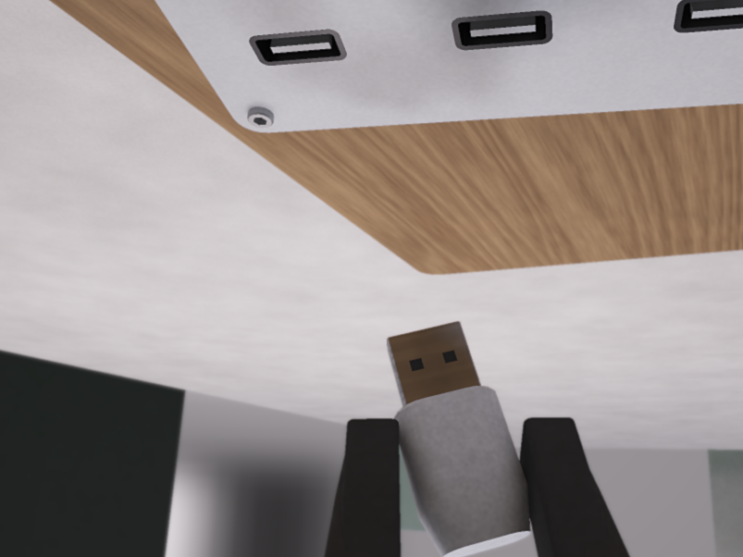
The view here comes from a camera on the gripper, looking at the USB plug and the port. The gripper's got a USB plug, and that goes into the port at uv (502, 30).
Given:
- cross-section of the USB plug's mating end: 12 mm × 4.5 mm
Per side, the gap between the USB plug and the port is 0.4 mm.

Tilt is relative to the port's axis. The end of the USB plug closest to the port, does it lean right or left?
It leans left.
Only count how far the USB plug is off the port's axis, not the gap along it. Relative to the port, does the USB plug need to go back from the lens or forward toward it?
Forward toward the lens, 26.9 mm.
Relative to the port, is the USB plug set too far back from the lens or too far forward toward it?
Too far back from the lens, 26.9 mm.
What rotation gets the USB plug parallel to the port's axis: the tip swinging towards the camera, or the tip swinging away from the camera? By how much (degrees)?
Towards, 5°
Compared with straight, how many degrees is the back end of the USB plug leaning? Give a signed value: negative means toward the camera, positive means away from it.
-5°
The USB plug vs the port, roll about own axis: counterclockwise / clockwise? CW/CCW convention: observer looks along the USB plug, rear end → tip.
Clockwise
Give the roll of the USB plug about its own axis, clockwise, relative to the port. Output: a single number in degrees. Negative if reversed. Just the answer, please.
12
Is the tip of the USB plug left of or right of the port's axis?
Left
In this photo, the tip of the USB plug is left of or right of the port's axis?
Left
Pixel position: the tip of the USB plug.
(423, 334)
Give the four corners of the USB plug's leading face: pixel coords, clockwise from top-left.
(386, 336), (460, 319), (458, 332), (386, 348)
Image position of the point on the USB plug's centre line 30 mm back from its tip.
(479, 521)
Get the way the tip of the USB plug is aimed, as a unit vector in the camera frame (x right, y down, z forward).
[-0.26, -0.83, 0.49]
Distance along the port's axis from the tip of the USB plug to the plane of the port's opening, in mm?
38.4 mm
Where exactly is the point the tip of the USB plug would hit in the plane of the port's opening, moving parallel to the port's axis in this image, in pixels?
(434, 133)
